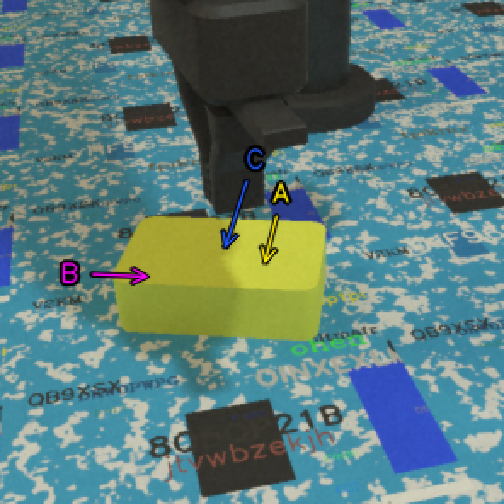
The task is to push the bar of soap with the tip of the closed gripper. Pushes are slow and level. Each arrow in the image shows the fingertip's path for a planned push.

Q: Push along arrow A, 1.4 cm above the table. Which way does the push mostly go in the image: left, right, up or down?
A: down

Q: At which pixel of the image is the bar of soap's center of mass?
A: (225, 275)

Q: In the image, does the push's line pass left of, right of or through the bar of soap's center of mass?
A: Right of it

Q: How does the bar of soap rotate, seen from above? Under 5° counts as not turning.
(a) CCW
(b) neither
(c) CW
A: c
